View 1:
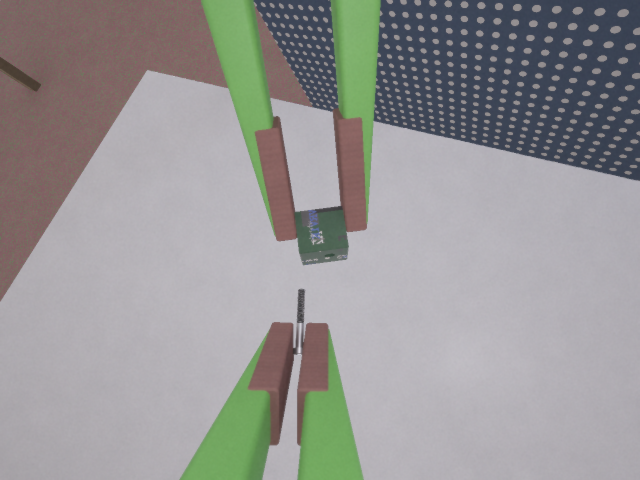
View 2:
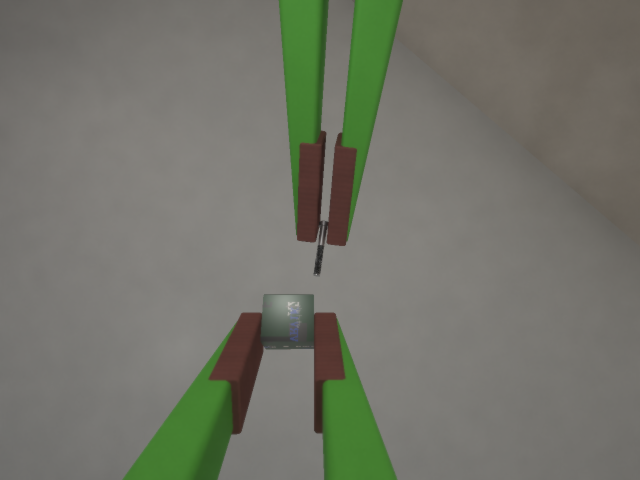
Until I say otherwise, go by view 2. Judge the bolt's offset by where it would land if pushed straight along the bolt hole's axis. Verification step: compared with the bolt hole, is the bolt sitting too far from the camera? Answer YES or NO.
YES

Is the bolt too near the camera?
No

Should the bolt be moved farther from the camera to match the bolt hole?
No

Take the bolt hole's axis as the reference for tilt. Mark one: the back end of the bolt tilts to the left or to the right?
right

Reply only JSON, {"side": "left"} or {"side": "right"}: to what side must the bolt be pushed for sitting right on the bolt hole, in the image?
{"side": "left"}

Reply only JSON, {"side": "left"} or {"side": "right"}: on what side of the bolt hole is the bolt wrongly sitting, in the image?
{"side": "right"}

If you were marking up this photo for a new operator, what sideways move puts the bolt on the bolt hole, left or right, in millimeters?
Left, 12.7 mm

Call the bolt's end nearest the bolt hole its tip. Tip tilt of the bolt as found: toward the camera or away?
As found, the tip is tilted 5° away from the camera.

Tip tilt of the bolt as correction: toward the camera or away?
As correction, the tip should be tilted 5° toward the camera.

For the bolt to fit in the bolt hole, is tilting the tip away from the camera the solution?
No
